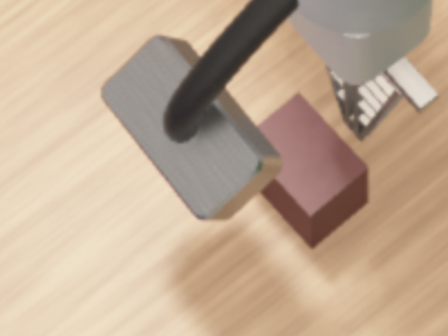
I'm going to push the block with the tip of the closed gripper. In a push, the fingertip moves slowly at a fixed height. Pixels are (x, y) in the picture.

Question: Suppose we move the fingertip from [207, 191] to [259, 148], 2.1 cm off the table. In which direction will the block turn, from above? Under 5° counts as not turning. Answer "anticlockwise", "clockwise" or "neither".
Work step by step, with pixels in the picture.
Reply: In the picture, it goes mostly right.
The center of mass is at [305, 171].
The push's line passes above the center of mass.
Pushing right, above the center of mass, turns it clockwise.
Answer: clockwise
